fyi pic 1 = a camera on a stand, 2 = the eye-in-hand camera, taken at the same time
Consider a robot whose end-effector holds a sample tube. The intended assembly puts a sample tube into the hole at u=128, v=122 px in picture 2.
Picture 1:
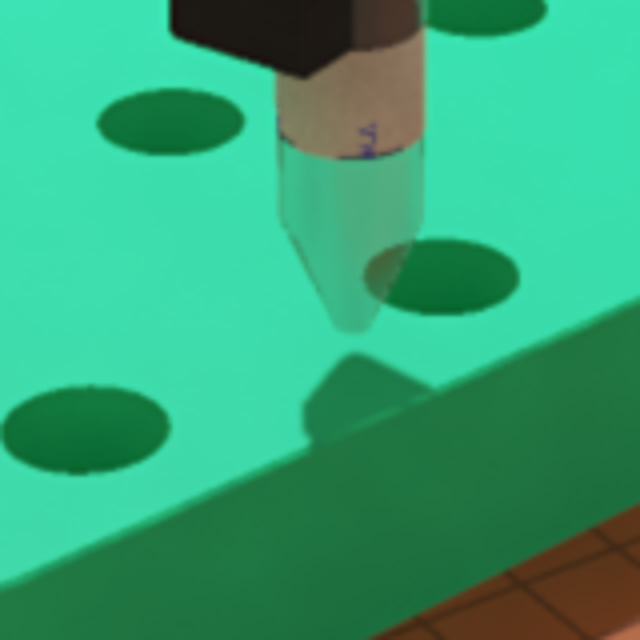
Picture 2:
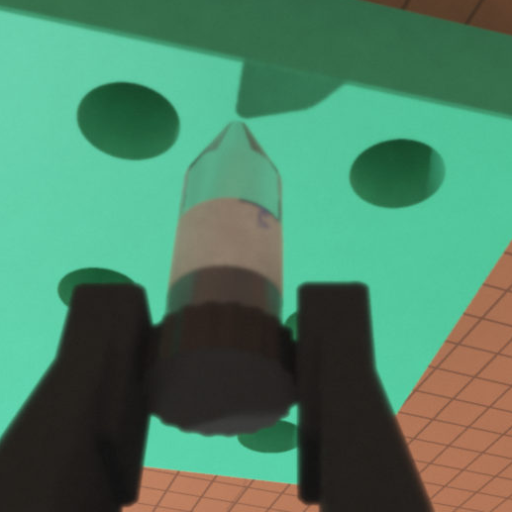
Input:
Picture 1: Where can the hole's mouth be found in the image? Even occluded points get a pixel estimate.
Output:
(441, 276)
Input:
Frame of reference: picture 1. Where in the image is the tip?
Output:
(352, 325)
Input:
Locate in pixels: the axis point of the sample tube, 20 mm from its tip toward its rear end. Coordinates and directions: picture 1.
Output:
(350, 114)
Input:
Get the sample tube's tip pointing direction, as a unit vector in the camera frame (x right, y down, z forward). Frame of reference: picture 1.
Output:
[-0.06, 0.79, 0.61]
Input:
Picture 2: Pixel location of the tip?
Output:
(236, 129)
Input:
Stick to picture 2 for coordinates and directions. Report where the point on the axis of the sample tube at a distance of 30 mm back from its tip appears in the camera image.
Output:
(224, 313)
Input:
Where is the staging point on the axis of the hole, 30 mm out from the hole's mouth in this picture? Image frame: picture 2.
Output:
(83, 304)
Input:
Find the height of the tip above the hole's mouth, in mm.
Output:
2.5 mm
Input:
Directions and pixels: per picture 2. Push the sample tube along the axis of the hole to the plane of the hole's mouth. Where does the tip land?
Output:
(237, 117)
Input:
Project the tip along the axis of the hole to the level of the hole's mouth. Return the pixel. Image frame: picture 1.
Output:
(353, 351)
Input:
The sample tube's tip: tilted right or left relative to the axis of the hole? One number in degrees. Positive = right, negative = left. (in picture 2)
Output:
0
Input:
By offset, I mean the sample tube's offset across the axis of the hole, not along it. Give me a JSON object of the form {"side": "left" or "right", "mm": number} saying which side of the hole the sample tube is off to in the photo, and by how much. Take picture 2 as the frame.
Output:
{"side": "right", "mm": 14.2}
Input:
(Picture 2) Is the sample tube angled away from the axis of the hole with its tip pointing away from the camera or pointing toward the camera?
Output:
away
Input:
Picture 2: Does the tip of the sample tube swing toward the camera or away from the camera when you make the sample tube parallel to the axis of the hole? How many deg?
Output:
toward, 2°
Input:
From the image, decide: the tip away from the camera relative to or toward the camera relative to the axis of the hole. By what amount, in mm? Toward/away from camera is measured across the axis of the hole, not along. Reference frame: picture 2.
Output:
toward, 4.1 mm
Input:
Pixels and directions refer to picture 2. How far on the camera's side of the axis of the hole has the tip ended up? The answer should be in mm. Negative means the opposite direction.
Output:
4.1
